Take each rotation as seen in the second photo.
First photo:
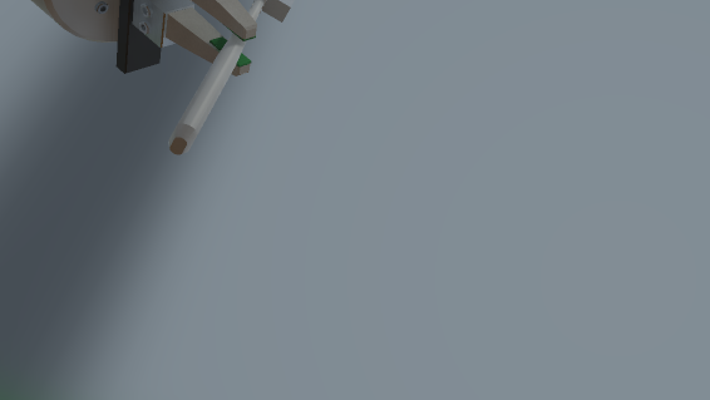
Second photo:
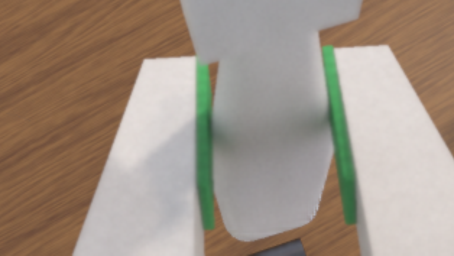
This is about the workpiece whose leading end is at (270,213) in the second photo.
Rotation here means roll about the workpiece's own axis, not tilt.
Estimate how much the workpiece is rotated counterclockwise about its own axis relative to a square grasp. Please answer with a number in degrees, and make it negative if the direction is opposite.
14
